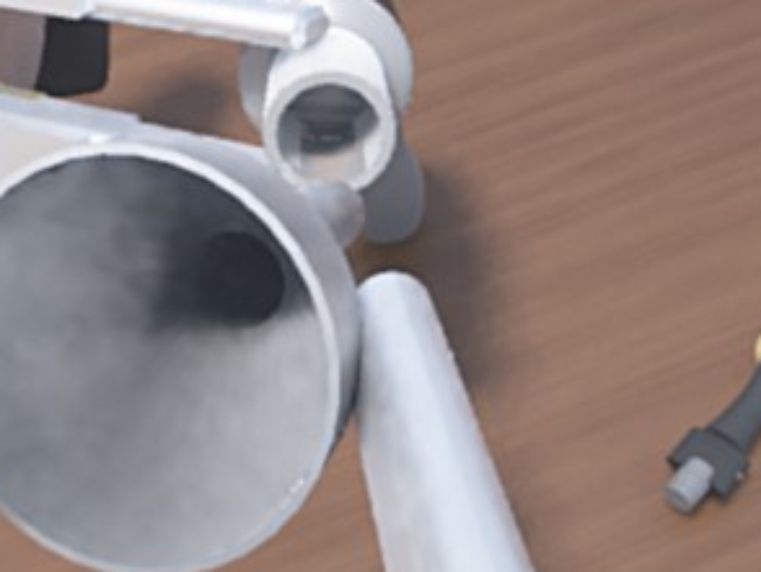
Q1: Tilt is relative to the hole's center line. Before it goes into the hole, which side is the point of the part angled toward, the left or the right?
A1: It's angled toward the right.
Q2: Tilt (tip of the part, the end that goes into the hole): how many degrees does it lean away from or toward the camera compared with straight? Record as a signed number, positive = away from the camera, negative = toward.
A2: 12°
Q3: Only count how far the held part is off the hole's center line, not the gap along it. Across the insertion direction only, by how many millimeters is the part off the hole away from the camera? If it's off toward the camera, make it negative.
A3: +2.6 mm
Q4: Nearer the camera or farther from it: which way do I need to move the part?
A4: Nearer the camera.
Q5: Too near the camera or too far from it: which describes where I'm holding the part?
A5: Too far from it.
